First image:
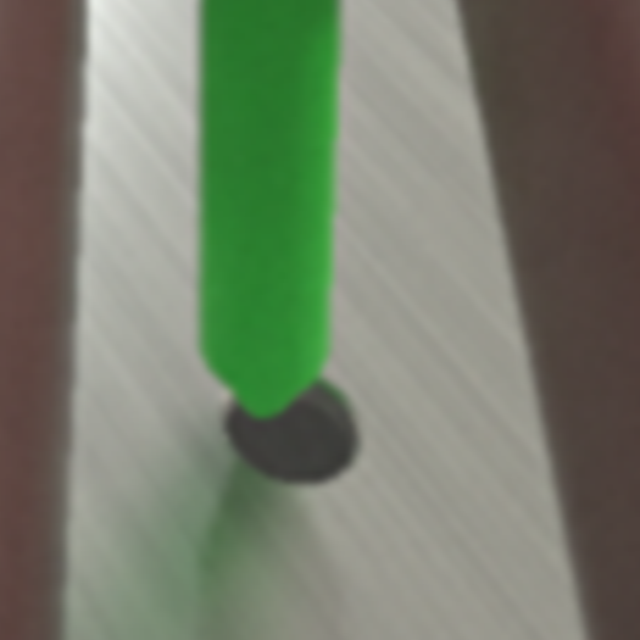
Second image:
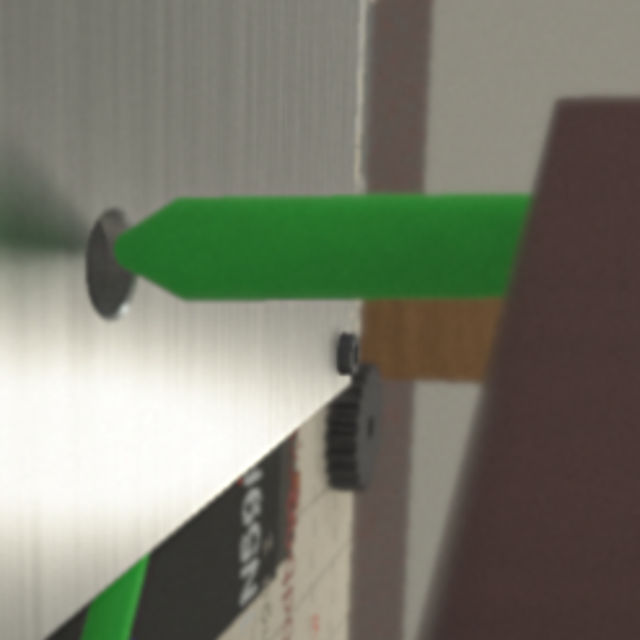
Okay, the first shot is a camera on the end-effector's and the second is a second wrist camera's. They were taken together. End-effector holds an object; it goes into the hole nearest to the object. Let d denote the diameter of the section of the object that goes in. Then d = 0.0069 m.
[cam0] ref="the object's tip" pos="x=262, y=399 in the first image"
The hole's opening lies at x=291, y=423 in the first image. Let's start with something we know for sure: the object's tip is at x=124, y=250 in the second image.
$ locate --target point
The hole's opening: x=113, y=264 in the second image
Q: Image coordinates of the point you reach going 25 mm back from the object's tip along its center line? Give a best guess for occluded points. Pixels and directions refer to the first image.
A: x=269, y=22
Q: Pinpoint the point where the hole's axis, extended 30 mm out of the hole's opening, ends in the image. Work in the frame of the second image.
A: x=563, y=293
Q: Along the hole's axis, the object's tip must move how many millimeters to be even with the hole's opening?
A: 1 mm
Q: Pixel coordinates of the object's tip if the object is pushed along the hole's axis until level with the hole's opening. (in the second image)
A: x=103, y=249
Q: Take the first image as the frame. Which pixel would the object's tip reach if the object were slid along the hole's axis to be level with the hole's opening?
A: x=258, y=416
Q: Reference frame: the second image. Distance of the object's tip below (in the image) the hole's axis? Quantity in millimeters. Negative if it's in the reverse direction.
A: -1
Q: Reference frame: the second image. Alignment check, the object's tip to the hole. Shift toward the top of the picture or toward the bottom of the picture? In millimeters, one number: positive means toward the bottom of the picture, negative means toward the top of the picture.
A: +1
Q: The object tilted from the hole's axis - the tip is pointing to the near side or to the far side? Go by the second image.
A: Far side
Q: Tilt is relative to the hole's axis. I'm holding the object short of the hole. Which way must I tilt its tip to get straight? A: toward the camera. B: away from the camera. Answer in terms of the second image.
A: A
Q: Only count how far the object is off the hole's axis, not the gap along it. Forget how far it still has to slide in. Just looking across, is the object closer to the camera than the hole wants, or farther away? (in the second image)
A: closer
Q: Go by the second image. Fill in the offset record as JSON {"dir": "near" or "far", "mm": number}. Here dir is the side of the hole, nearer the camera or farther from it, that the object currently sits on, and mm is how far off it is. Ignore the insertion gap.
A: {"dir": "near", "mm": 1}
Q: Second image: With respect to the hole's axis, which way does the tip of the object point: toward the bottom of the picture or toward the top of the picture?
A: Down
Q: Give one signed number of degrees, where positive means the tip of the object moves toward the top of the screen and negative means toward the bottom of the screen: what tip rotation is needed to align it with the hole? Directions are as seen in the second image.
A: 4
